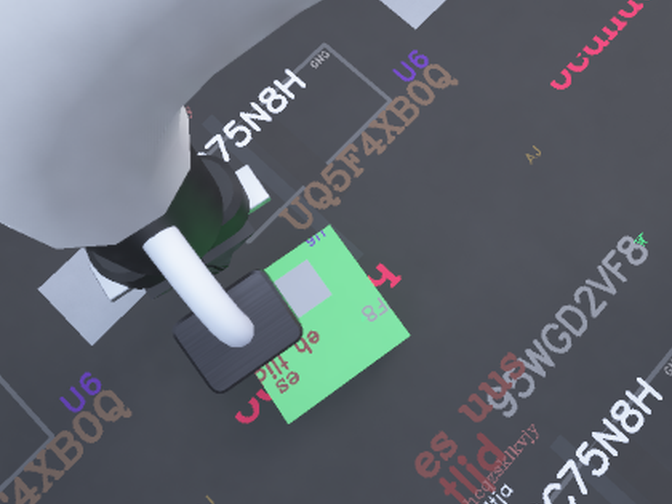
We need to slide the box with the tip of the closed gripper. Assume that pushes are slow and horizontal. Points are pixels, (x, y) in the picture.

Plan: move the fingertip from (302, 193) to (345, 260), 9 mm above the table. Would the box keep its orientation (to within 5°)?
No
